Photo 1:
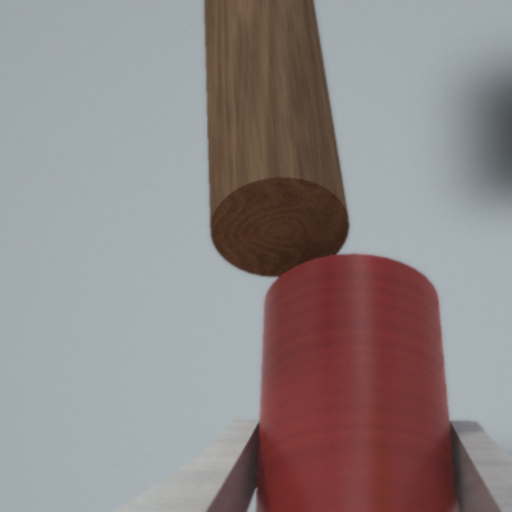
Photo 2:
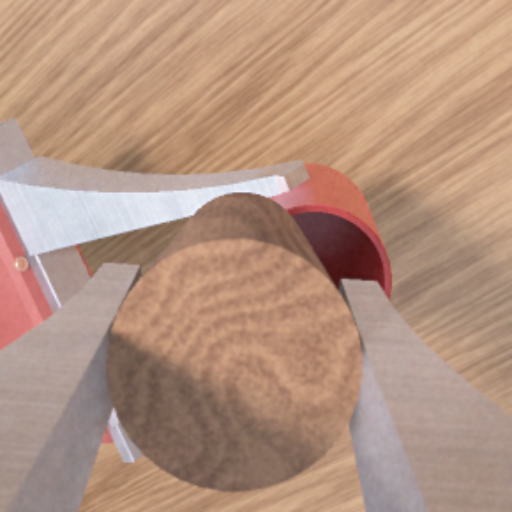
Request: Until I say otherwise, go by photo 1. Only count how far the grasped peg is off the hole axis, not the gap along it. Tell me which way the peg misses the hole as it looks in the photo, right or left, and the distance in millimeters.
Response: Left, 15 millimeters
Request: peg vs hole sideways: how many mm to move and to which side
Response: 15 mm, right
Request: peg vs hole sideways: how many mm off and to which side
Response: 15 mm, left
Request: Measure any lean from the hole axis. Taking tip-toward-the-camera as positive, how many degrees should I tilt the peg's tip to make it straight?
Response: -5 degrees
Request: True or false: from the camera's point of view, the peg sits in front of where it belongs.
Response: True
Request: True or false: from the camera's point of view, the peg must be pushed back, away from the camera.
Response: True
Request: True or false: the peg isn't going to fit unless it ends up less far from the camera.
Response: False
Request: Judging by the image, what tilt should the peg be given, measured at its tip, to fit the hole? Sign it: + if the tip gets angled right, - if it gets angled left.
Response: -5°
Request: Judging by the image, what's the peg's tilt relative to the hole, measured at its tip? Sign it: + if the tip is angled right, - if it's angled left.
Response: 5°
